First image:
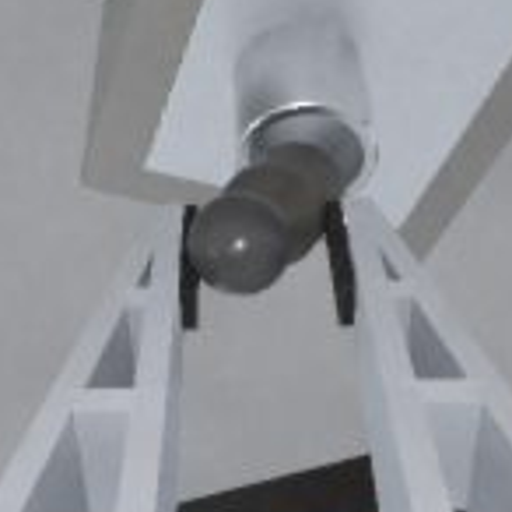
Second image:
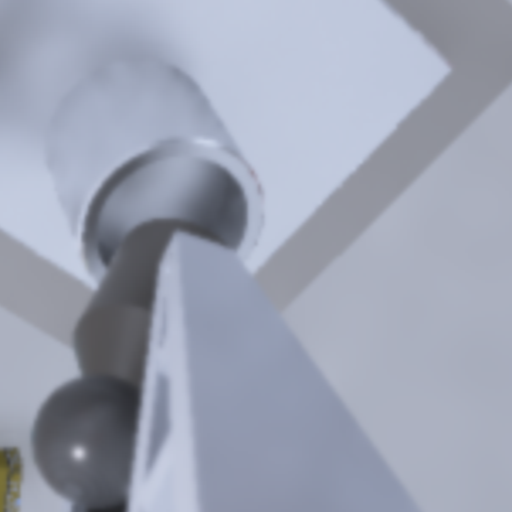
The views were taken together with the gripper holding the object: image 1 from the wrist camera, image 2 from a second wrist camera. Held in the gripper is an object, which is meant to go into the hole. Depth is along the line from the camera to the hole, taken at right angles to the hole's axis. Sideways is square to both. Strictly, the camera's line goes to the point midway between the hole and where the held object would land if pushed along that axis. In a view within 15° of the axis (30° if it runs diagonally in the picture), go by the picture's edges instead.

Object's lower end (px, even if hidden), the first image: (298, 189)
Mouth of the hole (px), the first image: (306, 160)
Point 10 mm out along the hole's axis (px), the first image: (310, 205)
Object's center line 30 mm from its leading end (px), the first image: (232, 251)
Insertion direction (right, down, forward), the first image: [0.00, -0.74, 0.67]
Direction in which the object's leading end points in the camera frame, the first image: [0.35, -0.32, 0.88]
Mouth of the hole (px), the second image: (172, 227)
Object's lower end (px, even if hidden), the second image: (182, 268)
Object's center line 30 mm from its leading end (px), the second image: (87, 461)
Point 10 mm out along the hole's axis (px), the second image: (196, 274)
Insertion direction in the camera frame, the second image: [-0.21, -0.62, 0.76]
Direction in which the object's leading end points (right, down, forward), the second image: [0.36, -0.70, 0.62]
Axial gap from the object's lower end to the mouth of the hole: 6.3 mm
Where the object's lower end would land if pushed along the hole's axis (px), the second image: (168, 239)
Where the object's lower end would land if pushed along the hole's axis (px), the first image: (295, 161)
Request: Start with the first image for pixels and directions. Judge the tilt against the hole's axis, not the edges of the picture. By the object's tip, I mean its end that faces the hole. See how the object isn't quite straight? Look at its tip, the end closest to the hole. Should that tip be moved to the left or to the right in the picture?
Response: Left
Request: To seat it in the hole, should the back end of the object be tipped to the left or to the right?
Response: right
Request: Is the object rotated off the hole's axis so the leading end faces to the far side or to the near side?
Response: Far side
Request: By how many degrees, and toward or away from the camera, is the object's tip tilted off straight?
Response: 30 degrees, away from the camera.
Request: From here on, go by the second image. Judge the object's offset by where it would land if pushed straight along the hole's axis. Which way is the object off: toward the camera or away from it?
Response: Away from the camera, 1.2 mm.
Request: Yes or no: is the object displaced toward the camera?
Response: No
